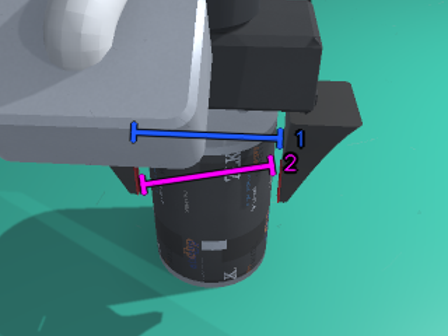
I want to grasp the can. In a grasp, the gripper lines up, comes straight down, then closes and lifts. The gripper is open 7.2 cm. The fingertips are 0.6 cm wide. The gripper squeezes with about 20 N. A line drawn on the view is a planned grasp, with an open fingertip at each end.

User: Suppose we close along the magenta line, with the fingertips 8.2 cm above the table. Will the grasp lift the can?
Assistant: No.
